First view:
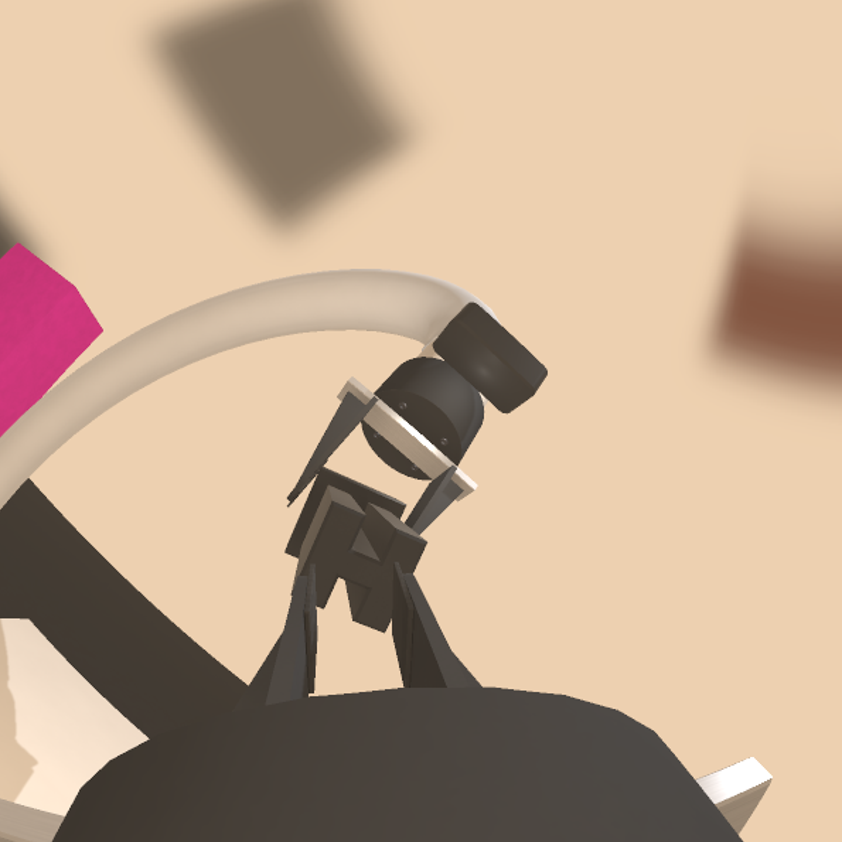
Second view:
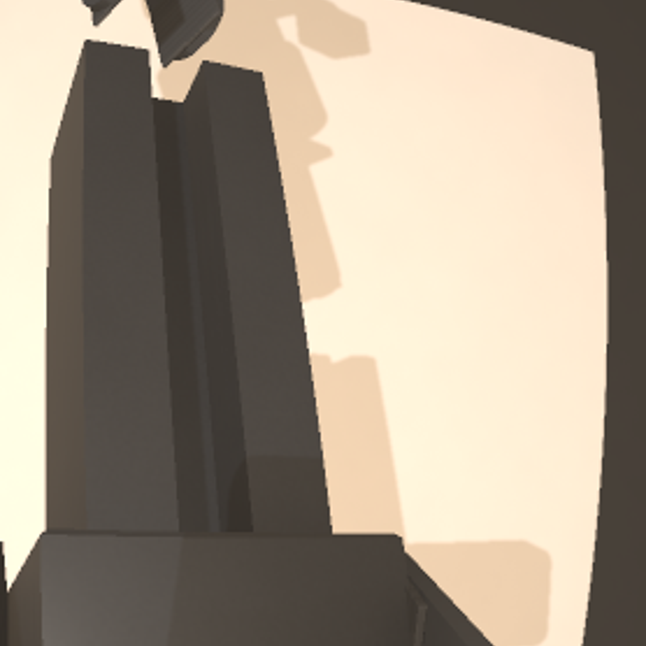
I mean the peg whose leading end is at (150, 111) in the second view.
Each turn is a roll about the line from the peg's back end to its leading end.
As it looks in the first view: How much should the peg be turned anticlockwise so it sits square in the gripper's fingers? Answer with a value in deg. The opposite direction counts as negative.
-17
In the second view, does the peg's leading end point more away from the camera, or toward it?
away
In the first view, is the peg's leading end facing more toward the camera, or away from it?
toward
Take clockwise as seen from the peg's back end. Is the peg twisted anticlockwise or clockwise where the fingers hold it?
clockwise
